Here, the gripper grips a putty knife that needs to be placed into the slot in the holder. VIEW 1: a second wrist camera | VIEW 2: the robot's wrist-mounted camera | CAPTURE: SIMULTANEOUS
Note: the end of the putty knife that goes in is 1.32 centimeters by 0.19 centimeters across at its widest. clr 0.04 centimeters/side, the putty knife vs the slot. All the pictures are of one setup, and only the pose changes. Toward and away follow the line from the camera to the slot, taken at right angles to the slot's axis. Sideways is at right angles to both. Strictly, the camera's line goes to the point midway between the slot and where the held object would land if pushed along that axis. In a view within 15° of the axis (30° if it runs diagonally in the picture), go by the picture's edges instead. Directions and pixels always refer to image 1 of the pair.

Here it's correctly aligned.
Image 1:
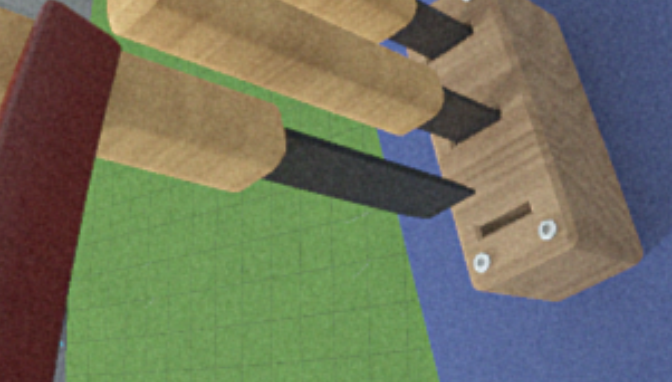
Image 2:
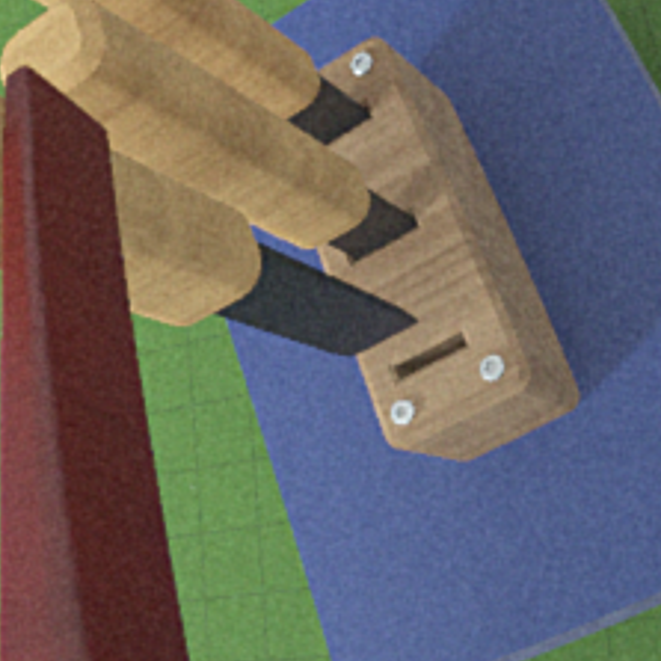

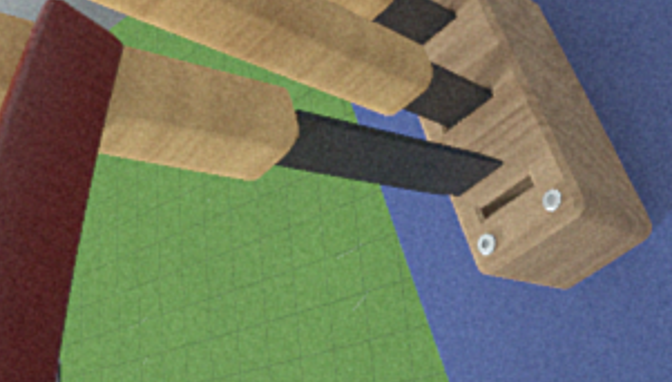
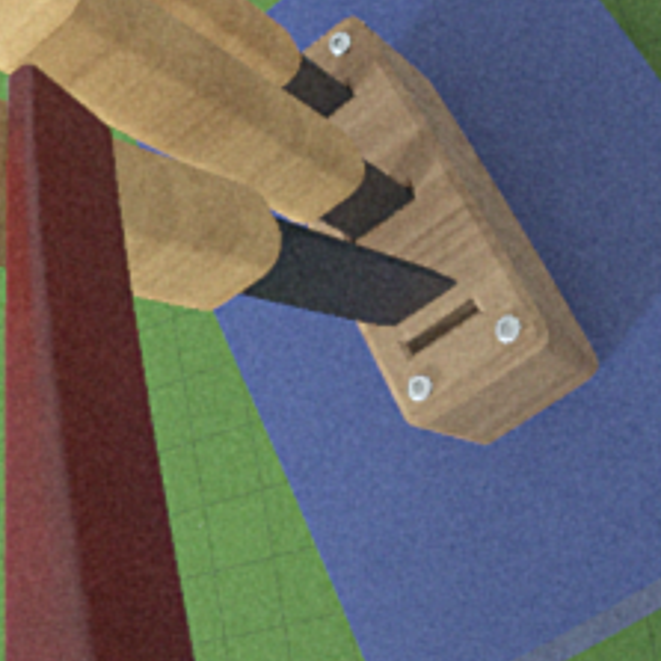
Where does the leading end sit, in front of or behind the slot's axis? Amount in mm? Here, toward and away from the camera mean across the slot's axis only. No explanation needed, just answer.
1.6 mm in front
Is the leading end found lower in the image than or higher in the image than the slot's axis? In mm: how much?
1.9 mm higher
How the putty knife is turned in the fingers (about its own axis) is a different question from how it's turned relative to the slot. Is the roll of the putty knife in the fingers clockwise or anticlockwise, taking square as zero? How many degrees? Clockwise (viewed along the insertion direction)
4° anticlockwise

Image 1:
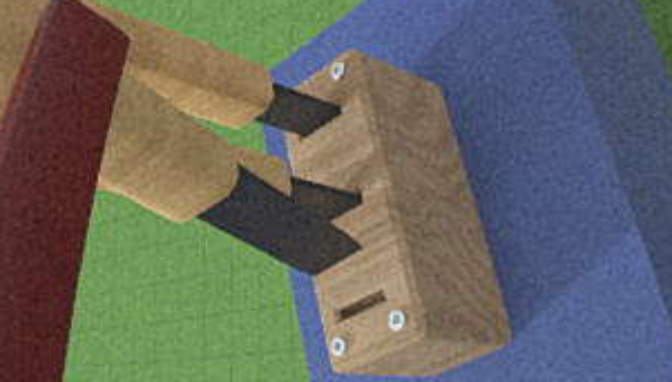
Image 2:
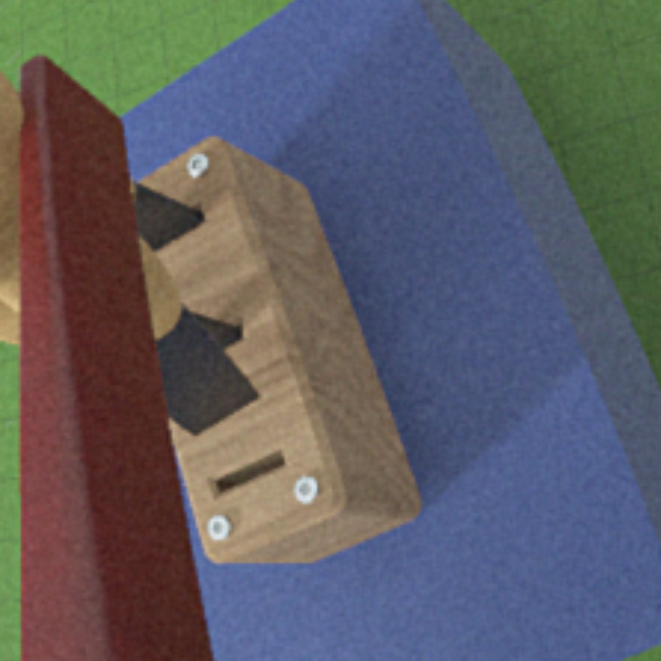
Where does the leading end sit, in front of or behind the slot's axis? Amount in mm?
0.4 mm behind
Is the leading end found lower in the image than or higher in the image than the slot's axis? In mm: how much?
8.9 mm higher
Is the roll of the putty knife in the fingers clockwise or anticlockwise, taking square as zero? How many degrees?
11° anticlockwise

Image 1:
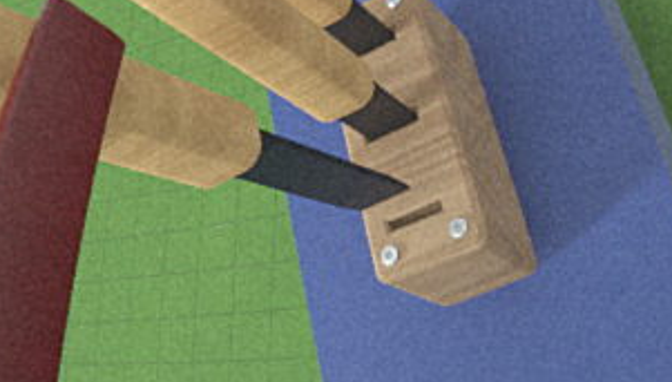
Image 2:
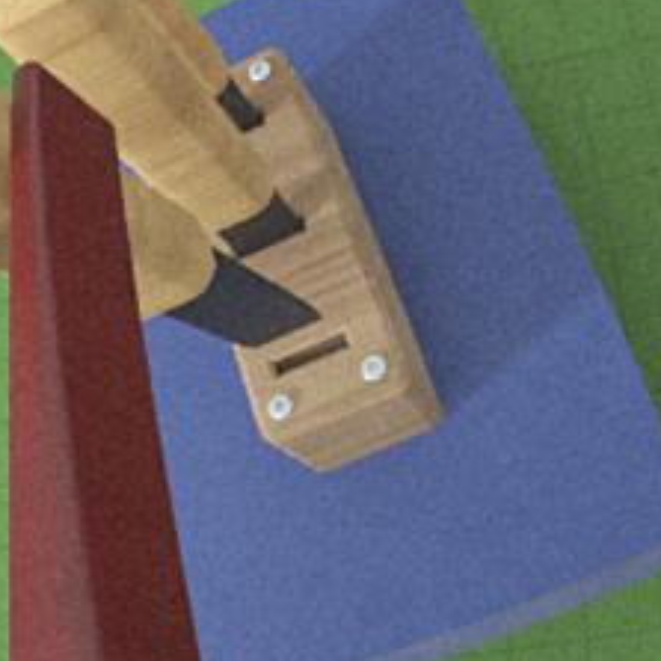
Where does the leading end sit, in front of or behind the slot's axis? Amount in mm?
0.1 mm in front
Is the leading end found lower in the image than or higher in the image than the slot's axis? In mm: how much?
0.2 mm higher
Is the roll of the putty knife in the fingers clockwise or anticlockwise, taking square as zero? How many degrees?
1° clockwise

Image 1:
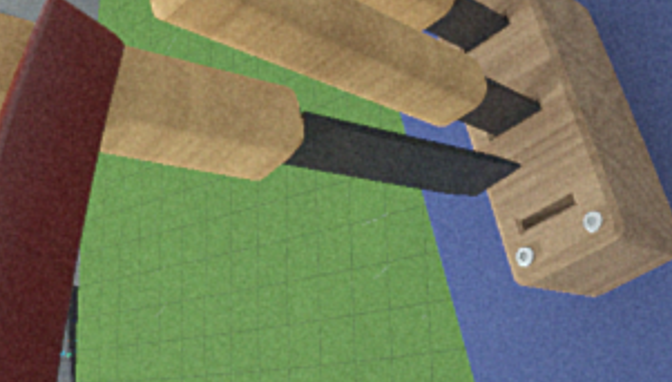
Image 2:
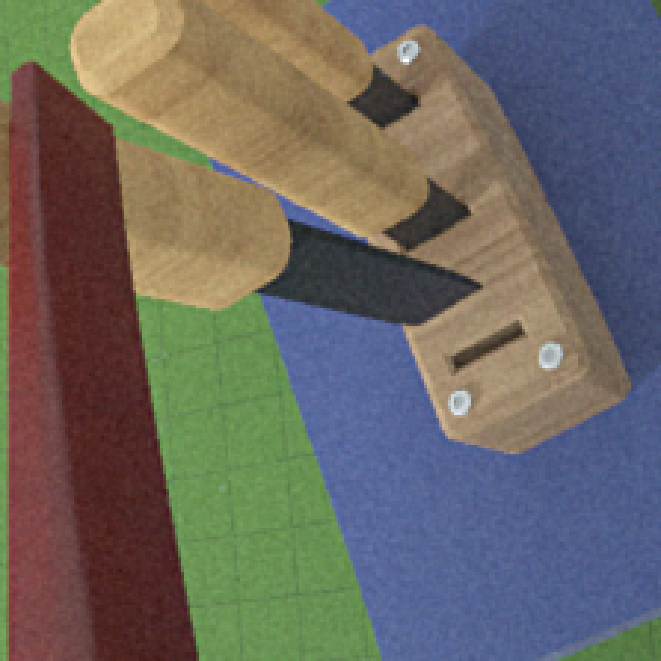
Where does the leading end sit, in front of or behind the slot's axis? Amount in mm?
0.7 mm in front
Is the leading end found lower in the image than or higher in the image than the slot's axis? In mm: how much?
3.2 mm higher
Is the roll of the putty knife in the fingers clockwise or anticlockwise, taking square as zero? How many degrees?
0°
